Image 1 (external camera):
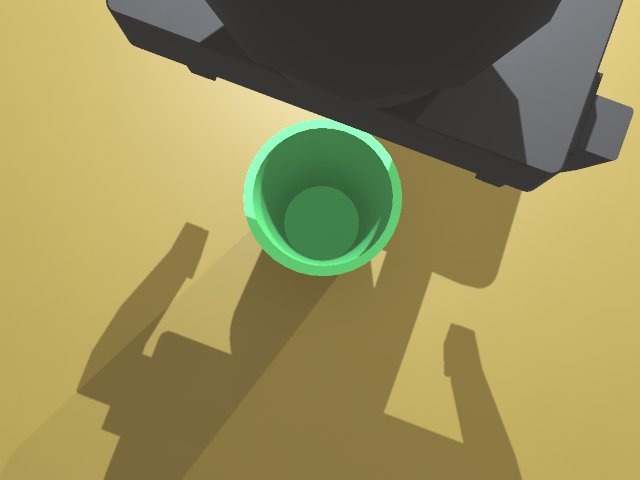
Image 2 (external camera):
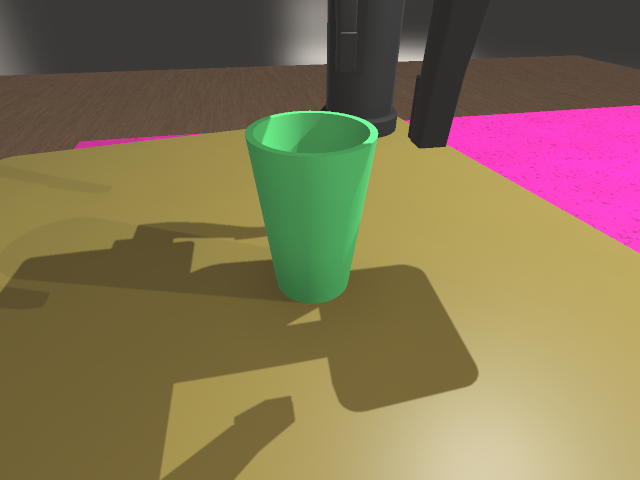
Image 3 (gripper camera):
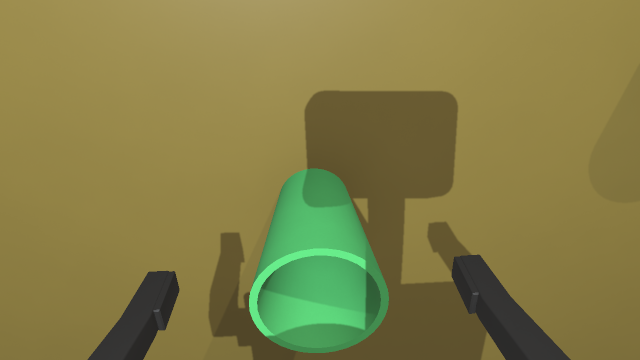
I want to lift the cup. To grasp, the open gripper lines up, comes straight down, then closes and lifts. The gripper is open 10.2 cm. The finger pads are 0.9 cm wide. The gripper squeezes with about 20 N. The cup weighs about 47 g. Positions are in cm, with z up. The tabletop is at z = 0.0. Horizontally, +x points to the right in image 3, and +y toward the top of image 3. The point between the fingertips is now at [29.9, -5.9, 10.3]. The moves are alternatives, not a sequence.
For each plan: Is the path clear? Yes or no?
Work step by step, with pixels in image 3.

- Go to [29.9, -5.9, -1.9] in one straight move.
Path of the gripper's tip: [315, 273] to [309, 143]
Height above the table: 10.3 cm to -1.9 cm
After 10.3 cm, a finger hits the table at [398, 145].
Answer: No

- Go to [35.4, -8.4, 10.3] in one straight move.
Path of the gripper's tip: [315, 273] to [453, 318]
Height above the table: 10.3 cm to 10.3 cm
Nothing is in the way.
Answer: Yes

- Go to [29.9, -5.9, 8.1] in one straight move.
Path of the gripper's tip: [315, 273] to [314, 238]
Height above the table: 10.3 cm to 8.1 cm
Nothing is in the way.
Answer: Yes
